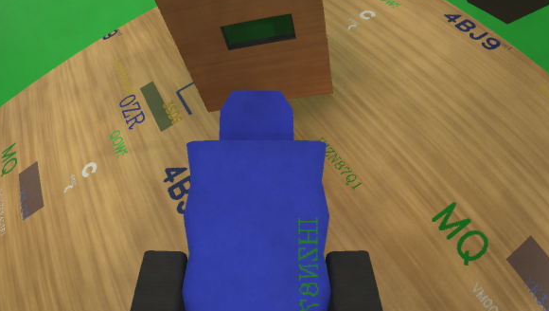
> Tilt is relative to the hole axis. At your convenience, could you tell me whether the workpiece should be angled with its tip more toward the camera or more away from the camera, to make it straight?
Away
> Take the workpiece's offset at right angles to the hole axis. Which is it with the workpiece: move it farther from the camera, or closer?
Move it closer to the camera, 1.6 mm.
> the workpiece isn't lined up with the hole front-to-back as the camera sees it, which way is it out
back, away from the camera
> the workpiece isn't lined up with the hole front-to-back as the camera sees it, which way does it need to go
forward, toward the camera
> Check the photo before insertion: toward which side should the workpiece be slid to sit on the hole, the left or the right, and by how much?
The right, 1.0 mm
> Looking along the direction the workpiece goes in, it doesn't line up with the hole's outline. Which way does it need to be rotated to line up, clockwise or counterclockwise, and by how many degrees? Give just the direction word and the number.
counterclockwise 12
